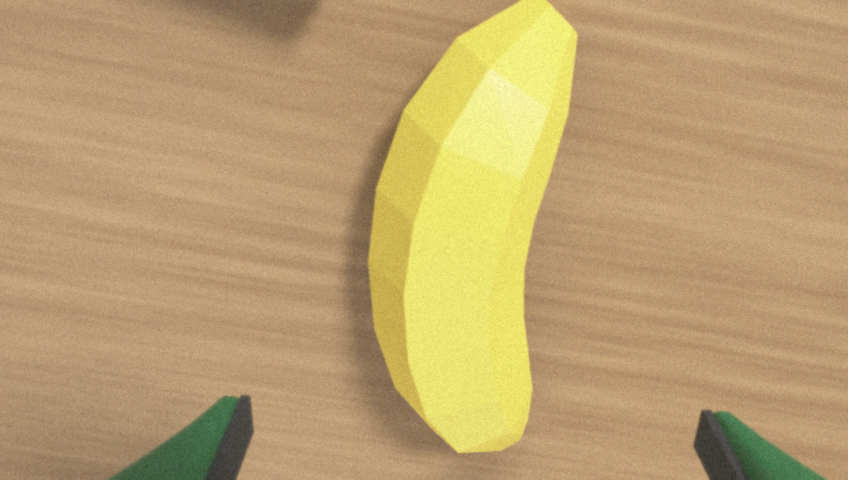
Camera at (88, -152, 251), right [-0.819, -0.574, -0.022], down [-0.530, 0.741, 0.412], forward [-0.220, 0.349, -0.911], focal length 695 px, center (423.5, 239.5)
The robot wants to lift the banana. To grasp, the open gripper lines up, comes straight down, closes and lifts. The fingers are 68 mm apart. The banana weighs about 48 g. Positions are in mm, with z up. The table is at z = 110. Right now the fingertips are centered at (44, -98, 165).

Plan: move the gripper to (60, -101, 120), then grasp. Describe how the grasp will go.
It's held firmly, and lifts cleanly.
